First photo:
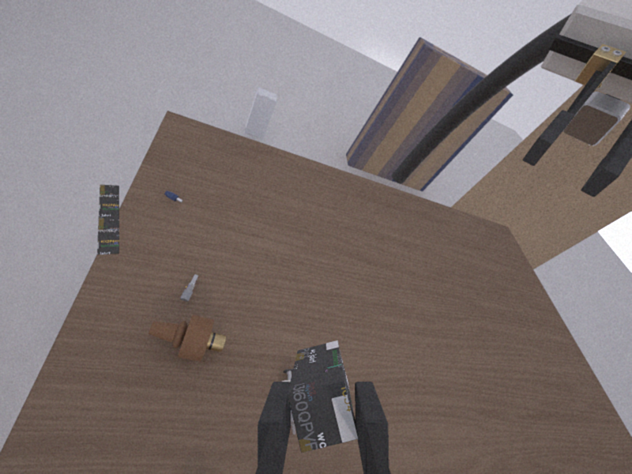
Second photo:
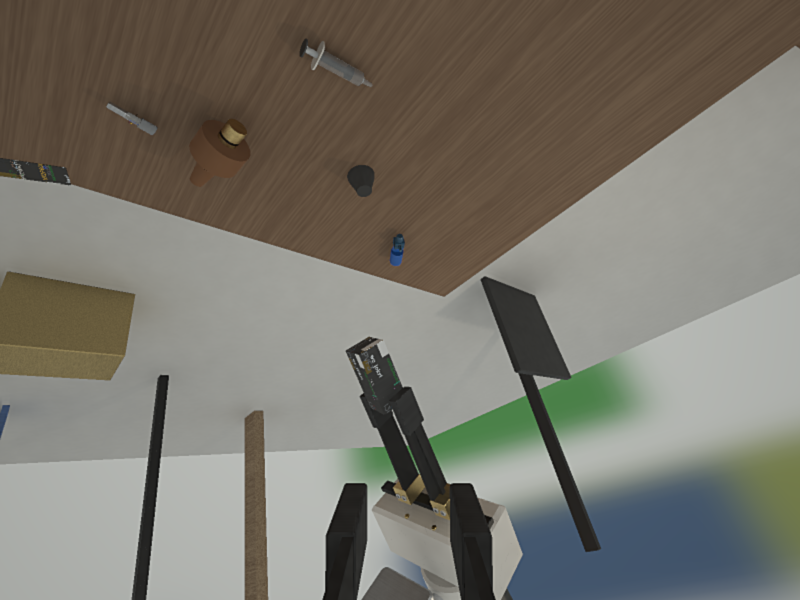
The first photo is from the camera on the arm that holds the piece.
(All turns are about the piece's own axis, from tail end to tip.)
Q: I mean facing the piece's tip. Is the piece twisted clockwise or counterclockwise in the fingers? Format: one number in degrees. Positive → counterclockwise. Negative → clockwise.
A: -13.8

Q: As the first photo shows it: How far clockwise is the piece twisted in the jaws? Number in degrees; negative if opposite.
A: -13.8

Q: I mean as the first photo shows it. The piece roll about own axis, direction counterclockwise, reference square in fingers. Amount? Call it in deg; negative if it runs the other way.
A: 13.8
